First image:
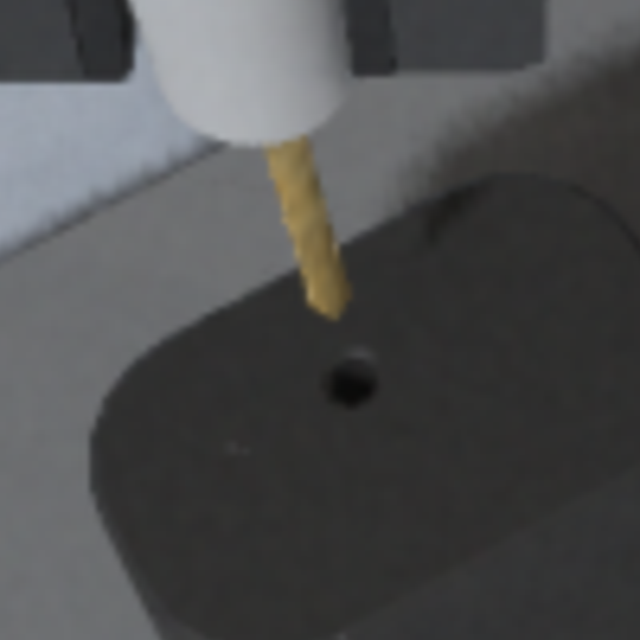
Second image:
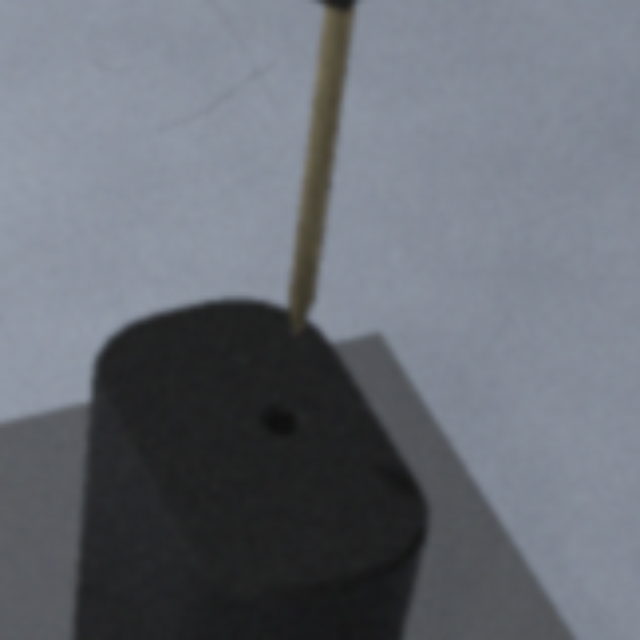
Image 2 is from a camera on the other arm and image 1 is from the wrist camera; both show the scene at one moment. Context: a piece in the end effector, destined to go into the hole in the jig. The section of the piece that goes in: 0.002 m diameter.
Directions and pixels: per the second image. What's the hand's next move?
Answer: It's lined up and straight, so slide it straight in.
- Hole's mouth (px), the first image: (352, 377)
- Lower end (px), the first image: (335, 315)
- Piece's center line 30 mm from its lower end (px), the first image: (261, 55)
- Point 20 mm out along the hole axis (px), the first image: (310, 220)
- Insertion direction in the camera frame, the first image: [0.02, 0.43, 0.90]
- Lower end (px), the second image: (297, 332)
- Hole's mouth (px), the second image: (283, 419)
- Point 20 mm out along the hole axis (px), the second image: (318, 202)
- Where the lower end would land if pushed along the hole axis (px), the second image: (283, 419)
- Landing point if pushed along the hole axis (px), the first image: (351, 377)
